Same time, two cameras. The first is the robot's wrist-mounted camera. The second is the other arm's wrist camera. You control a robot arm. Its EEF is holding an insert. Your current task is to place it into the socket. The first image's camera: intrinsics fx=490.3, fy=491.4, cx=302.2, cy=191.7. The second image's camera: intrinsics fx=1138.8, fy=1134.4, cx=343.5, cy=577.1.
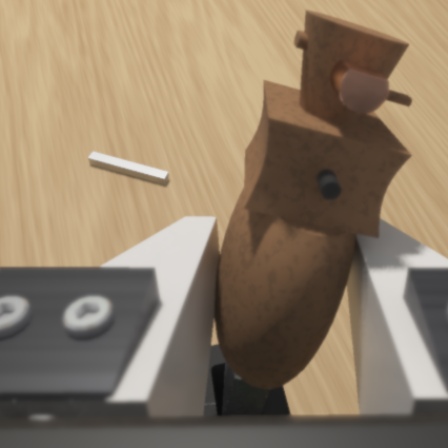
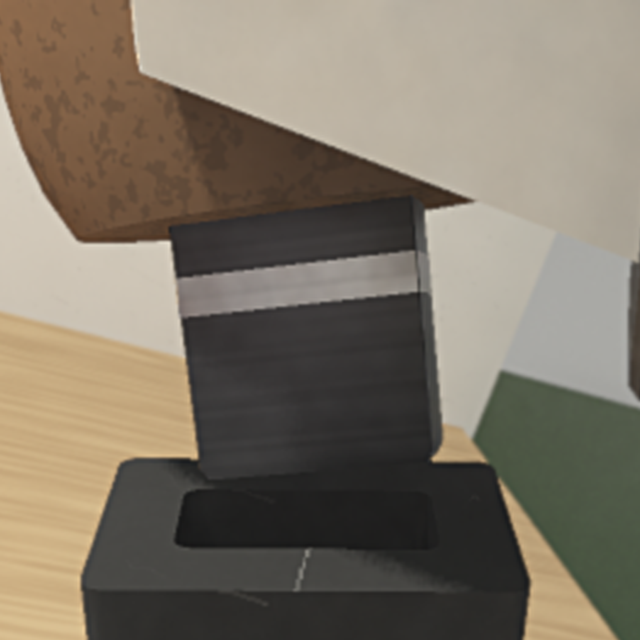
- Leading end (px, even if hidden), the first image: [239, 390]
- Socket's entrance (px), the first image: [236, 397]
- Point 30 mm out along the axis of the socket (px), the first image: [223, 292]
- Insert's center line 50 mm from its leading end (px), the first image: [314, 160]
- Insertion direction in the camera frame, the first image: [0.00, 0.82, 0.57]
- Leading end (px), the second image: [325, 465]
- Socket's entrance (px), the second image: [307, 518]
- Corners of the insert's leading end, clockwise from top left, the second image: [206, 480], [232, 467], [439, 450], [428, 462]
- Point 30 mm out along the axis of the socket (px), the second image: [310, 46]
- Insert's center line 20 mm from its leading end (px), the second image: [292, 159]
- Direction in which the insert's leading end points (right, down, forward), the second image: [0.10, 0.97, 0.21]
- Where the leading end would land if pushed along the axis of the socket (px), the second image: [324, 513]
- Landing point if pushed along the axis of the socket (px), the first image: [241, 401]
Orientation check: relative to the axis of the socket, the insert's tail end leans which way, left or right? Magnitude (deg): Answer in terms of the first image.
Right, 19 degrees
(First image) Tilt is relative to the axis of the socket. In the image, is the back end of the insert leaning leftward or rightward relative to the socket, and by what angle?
Rightward, 19°
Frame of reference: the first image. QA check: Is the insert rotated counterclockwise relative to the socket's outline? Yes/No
No
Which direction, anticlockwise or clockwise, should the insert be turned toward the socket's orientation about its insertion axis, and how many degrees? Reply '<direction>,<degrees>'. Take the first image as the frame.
anticlockwise,11
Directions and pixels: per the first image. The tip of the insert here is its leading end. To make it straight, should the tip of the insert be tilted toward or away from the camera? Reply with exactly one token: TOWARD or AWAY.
AWAY
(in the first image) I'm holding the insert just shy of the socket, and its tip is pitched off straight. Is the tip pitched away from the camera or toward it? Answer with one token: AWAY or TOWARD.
TOWARD
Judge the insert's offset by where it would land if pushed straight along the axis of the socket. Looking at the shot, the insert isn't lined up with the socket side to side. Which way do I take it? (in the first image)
Left
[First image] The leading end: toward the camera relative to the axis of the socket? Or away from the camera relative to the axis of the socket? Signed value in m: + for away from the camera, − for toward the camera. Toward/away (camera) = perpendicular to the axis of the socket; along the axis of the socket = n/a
-0.001
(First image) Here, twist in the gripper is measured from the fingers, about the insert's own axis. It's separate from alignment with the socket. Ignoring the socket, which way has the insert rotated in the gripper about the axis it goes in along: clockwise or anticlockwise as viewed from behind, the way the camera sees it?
anticlockwise
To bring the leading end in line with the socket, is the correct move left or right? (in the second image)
Left
